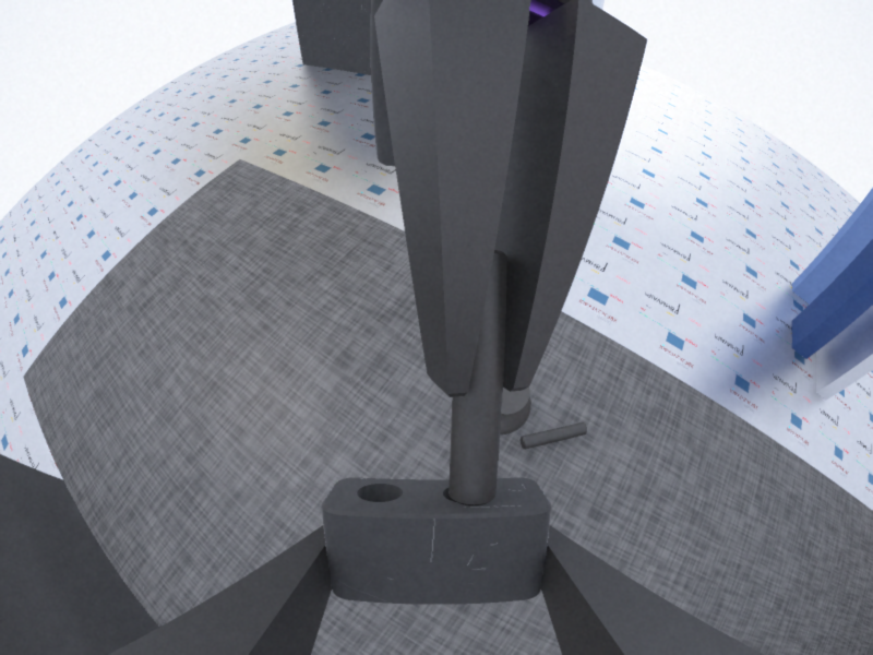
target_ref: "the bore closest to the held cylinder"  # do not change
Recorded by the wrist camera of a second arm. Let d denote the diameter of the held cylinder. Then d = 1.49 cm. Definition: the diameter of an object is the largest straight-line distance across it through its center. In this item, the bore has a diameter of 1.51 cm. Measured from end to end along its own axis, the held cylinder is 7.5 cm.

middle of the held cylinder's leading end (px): [472, 496]
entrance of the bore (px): [465, 493]
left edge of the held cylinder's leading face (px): [452, 495]
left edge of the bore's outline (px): [442, 492]
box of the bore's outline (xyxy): [443, 484, 489, 503]
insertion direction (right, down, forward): [0.00, 1.00, 0.01]
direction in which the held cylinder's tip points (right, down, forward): [-0.02, 1.00, 0.06]
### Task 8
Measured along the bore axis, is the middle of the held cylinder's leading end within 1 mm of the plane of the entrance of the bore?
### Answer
yes
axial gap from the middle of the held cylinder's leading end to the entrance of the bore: 0.5 mm
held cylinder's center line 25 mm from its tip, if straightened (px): [473, 422]
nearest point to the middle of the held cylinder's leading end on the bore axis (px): [466, 491]
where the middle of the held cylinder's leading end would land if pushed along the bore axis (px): [471, 497]
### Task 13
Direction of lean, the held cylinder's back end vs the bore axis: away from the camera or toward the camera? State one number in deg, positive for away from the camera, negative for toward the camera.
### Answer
-3
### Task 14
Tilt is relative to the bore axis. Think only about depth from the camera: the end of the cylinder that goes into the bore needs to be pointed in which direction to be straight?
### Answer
Toward the camera
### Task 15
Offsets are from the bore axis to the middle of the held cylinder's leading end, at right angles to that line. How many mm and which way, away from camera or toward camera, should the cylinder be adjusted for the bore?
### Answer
3.6 mm away from the camera.
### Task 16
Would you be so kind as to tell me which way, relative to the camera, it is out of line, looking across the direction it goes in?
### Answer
Toward the camera
